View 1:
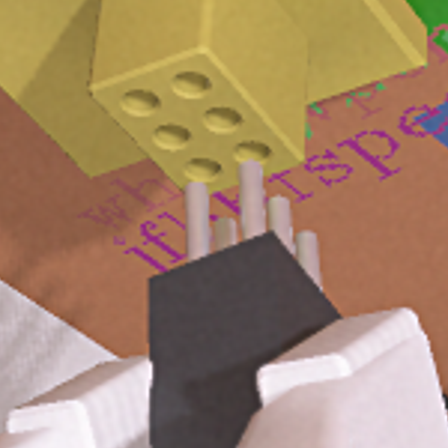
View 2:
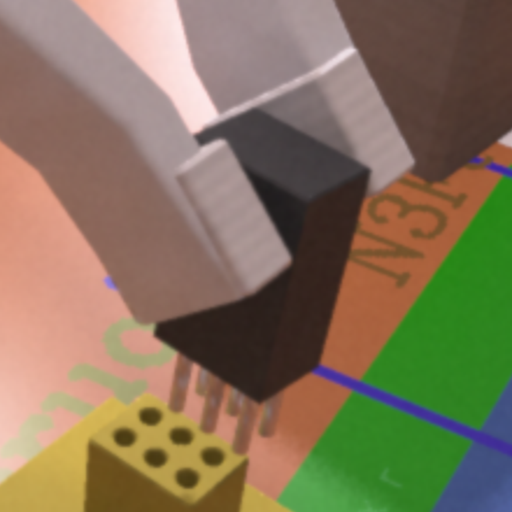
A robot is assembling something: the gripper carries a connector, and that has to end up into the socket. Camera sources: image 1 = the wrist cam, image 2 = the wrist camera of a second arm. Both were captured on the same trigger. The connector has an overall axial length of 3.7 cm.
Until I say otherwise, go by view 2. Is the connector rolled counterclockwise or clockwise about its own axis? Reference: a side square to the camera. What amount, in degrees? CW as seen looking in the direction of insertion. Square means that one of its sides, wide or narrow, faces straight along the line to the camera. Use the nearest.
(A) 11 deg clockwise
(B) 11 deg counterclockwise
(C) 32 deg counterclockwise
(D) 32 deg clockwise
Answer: D
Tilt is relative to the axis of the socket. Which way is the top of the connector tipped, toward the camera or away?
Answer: away
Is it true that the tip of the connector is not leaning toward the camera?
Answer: No
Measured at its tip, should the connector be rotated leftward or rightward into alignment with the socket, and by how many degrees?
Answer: Rightward, 3°
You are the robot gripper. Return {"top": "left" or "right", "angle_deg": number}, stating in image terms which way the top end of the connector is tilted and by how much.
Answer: {"top": "right", "angle_deg": 3}
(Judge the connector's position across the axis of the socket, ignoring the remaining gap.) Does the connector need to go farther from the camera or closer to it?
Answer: Farther from the camera, by 0.6 mm.
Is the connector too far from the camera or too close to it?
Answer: Too close to the camera, by 0.6 mm.
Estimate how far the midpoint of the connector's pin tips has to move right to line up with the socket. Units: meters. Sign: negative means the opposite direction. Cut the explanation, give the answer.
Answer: -0.0059
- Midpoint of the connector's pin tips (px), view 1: (251, 214)
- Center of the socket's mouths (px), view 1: (197, 128)
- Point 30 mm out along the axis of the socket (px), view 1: (169, 436)
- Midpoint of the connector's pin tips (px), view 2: (220, 420)
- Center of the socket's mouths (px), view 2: (168, 446)
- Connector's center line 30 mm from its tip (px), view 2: (268, 206)
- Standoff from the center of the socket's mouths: 0.0065 m
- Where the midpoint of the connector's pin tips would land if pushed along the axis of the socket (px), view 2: (215, 456)
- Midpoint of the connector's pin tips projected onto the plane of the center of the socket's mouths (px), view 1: (255, 154)
